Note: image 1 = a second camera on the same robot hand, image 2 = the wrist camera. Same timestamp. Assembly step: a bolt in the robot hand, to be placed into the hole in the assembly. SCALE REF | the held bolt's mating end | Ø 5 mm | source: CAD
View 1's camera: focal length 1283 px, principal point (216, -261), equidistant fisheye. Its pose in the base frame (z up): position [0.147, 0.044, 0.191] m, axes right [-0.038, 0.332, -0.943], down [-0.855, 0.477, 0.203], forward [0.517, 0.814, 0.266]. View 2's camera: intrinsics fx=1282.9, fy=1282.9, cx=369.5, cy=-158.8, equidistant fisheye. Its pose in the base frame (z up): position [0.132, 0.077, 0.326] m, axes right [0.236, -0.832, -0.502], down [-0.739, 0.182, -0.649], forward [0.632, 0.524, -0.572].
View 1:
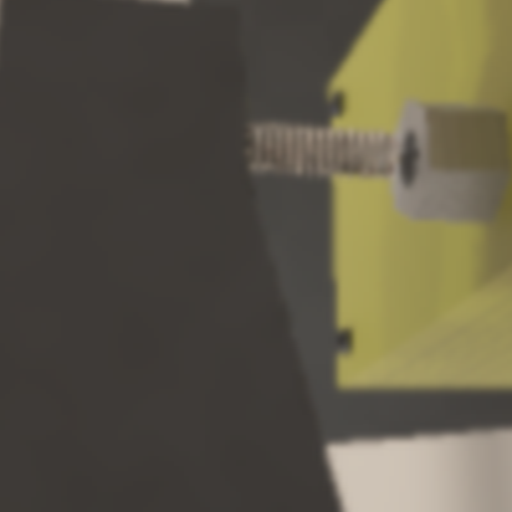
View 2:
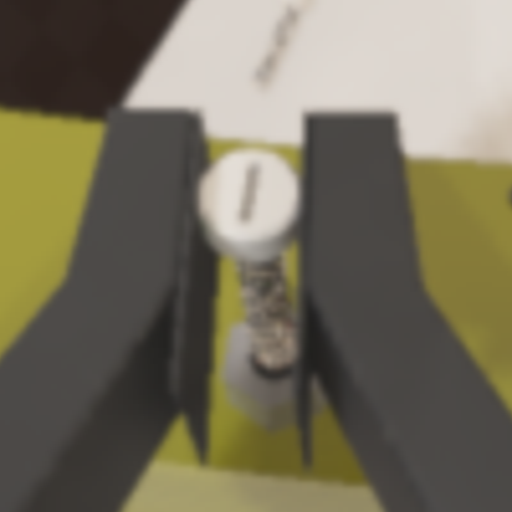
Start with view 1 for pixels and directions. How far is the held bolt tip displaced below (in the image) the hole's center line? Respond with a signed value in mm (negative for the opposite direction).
-0.2
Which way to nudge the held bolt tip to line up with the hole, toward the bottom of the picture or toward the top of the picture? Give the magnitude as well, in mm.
0.2 mm down
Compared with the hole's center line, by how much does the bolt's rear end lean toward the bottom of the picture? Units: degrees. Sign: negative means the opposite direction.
-0.4
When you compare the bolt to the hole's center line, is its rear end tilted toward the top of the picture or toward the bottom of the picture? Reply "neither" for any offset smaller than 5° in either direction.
neither
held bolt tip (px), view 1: (389, 156)
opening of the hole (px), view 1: (409, 159)
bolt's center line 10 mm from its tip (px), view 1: (291, 149)
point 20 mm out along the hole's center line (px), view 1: (210, 146)
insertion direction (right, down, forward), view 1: [0.98, 0.13, 0.13]
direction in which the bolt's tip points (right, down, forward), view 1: [0.98, 0.13, 0.13]
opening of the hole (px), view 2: (274, 357)
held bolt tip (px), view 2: (275, 349)
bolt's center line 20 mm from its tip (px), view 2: (262, 273)
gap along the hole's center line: 2.0 mm
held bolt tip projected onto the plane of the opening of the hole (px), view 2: (276, 356)
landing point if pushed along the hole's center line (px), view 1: (409, 157)
